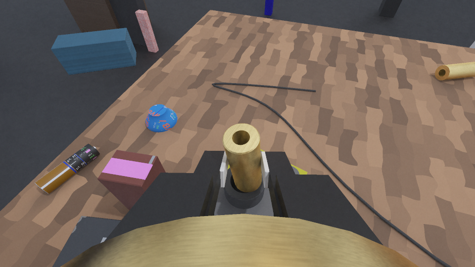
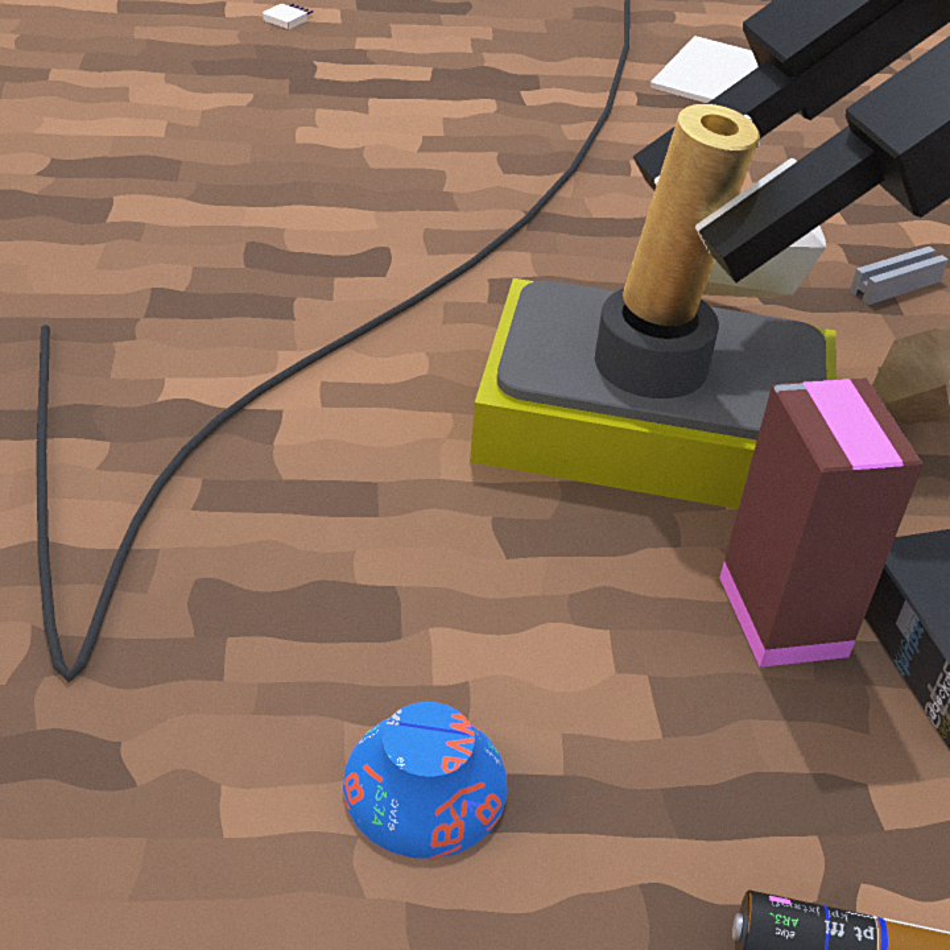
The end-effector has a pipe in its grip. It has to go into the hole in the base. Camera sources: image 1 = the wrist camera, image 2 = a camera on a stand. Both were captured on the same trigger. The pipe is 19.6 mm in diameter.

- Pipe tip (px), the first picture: (247, 179)
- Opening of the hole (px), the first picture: (244, 180)
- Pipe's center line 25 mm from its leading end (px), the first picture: (245, 162)
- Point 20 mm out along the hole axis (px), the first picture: (244, 165)
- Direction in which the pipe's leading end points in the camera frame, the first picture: [0.08, 0.57, 0.82]
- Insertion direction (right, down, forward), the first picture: [-0.01, 0.64, 0.77]
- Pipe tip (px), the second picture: (659, 301)
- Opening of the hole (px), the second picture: (660, 316)
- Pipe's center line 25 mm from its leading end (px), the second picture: (686, 221)
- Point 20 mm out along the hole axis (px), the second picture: (673, 249)
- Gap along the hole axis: 3 mm
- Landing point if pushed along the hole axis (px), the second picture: (658, 310)
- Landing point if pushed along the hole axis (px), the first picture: (247, 180)
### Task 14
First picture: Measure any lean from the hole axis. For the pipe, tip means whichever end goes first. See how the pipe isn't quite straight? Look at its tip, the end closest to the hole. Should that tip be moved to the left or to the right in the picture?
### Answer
Left
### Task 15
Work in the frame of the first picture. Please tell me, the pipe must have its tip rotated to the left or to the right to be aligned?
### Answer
To the left.
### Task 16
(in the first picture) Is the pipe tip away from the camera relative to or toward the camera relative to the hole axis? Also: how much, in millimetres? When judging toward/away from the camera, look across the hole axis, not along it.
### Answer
1 mm toward
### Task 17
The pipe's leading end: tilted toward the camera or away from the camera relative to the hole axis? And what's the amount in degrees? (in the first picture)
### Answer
5° away
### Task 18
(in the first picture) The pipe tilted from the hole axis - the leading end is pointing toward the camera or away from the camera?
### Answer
Away
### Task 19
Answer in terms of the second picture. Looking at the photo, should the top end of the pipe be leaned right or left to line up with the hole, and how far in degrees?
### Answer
Left, 7°
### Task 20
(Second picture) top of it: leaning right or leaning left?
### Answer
right
